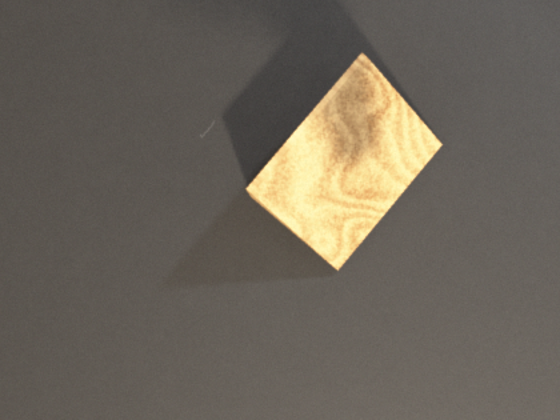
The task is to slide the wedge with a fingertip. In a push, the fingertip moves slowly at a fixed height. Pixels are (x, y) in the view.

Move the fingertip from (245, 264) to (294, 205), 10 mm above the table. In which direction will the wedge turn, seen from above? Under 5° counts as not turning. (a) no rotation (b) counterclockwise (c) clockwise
a
